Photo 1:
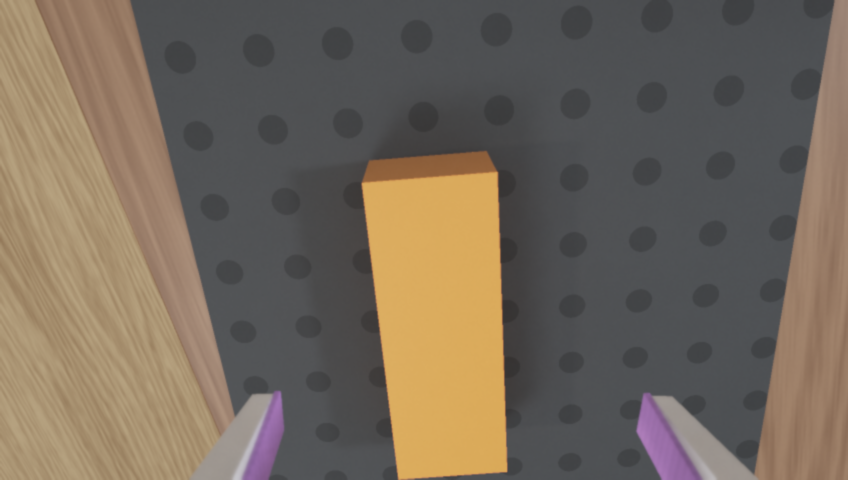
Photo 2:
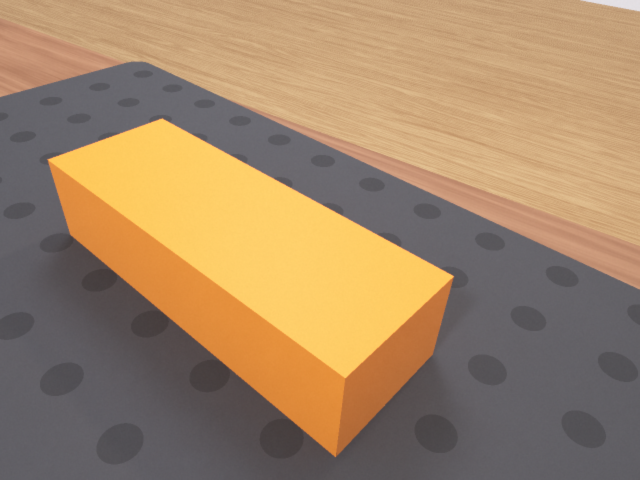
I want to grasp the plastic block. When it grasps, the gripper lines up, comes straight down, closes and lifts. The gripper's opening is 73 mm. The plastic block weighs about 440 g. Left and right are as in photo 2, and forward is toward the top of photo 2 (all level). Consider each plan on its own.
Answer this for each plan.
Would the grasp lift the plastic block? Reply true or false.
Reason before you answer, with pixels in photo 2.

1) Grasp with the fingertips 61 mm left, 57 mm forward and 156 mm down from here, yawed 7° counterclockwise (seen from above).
Open fingertips: (152, 242) and (287, 168)
Their height above the table: 49 mm
Way in: clear.
Between the pads: nothing. They close 5 mm short of it.
Answer: false

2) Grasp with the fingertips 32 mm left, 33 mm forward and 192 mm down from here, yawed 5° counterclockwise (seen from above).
Open fingertips: (225, 361) and (349, 270)
Their height above the table: 12 mm
Way in: clear.
The fingers overlap it by 32 mm from their tips.
Width at the pads: 62 mm
Once gripped, the pads press on it head-on.
Weight: about 440 g
Center of mass: (230, 252), 38 mm horizontally from the middle of where it's gripped
The pads can hold that.
Answer: true

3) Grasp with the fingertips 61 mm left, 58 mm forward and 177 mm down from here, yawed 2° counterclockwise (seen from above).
Open fingertips: (155, 280) and (292, 210)
Their height above the table: 28 mm
Way in: clear.
The fingers overlap it by 16 mm from their tips.
Width at the pads: 63 mm
Once gripped, the pads press on it head-on.
Weight: about 440 g
Center of mass: (230, 252), 2 mm horizontally from the middle of where it's gripped
The pads can hold that.
Answer: true
